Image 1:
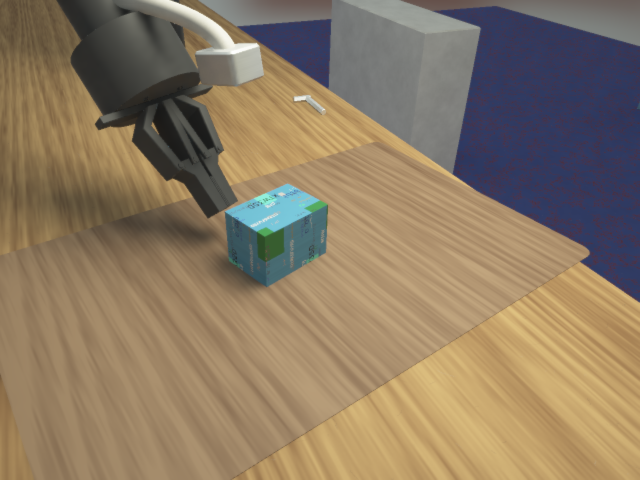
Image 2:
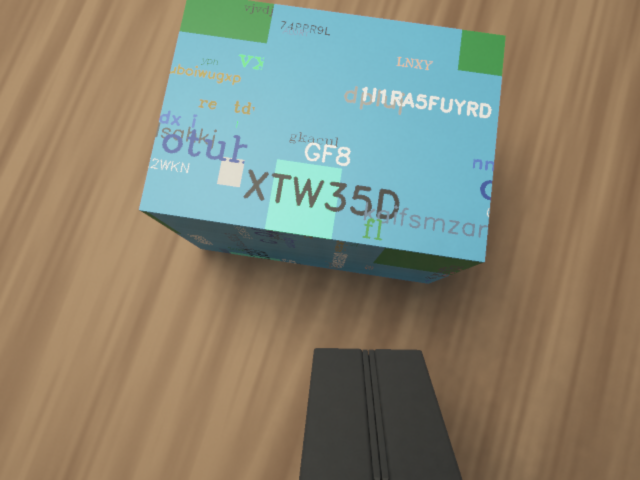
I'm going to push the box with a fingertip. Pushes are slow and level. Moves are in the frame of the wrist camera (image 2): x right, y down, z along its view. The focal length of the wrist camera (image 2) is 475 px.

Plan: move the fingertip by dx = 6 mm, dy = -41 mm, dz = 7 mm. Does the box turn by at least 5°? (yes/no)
yes

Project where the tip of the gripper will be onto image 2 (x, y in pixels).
[386, 197]

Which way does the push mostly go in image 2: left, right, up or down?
up

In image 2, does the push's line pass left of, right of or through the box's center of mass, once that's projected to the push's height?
Right of it

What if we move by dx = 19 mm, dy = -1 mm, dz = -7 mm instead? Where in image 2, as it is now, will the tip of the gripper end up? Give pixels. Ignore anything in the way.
[461, 388]

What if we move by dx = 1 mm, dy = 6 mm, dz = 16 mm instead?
[363, 389]

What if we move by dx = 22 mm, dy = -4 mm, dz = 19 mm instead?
[442, 344]

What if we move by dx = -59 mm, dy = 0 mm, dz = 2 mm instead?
[95, 382]

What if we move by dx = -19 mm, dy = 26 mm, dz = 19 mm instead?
[285, 463]

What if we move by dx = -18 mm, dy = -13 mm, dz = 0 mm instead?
[283, 324]
